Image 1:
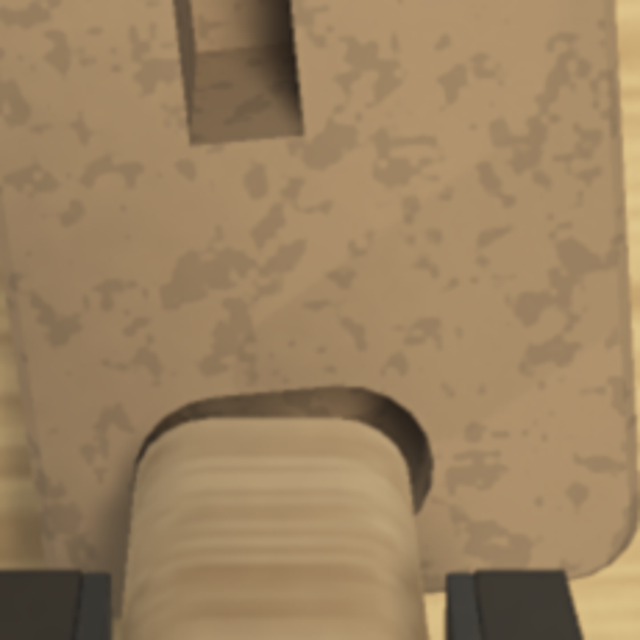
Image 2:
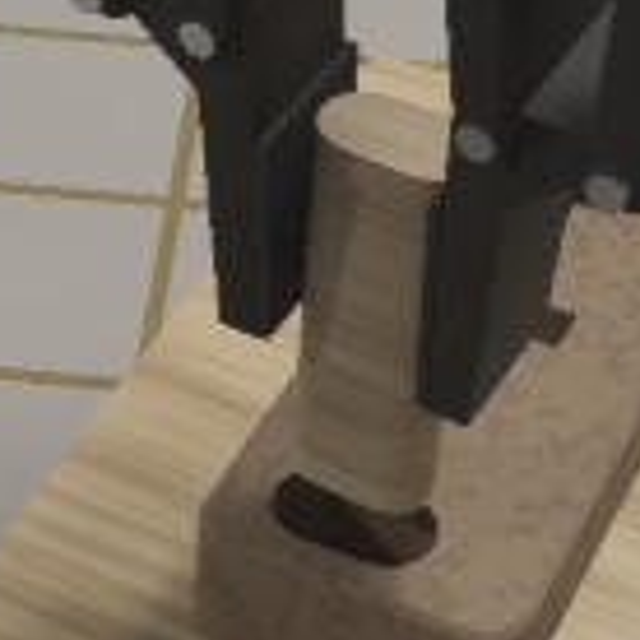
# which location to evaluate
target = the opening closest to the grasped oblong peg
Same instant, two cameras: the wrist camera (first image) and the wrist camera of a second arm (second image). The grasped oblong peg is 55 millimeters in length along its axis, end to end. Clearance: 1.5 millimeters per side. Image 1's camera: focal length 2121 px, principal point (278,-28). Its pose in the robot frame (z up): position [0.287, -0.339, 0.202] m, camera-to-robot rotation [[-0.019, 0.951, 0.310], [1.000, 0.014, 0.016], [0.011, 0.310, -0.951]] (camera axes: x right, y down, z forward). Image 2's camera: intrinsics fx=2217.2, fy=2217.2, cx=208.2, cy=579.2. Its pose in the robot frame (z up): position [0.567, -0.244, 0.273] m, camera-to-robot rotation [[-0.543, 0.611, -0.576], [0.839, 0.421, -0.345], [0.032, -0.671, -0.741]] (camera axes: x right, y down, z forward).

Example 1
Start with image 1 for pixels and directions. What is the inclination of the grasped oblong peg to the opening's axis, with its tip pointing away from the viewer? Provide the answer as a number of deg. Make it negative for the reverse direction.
0.0
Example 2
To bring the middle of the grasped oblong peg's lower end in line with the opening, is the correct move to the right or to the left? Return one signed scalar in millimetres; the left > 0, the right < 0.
-0.9
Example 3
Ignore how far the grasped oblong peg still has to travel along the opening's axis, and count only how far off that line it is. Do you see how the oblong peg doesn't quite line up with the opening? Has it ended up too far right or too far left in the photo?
It's ended up too far left.
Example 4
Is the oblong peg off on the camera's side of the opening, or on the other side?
the camera's side
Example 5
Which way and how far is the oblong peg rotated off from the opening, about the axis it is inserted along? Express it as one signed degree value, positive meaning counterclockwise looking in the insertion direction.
-5.6°
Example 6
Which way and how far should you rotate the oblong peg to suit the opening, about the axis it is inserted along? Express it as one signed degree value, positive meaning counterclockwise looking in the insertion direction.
+5.6°
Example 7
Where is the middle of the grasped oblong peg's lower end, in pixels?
(272,488)
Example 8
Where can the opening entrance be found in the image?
(283,474)
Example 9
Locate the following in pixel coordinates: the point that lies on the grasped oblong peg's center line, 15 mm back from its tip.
(274,605)
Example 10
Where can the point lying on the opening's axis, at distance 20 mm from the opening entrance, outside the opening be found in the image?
(287,627)
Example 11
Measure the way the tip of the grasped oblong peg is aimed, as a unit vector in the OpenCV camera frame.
[-0.01, -0.31, 0.95]
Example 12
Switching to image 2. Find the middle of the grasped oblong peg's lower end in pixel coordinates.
(362,468)
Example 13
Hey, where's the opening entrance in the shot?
(354,516)
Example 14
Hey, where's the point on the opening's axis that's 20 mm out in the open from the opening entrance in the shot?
(367,409)
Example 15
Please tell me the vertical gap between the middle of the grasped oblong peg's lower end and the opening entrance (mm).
6.4 mm
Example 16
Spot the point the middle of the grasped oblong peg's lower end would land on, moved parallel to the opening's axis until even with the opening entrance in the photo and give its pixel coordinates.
(358,501)
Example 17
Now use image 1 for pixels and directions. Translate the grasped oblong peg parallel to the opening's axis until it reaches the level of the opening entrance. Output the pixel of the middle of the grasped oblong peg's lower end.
(271,444)
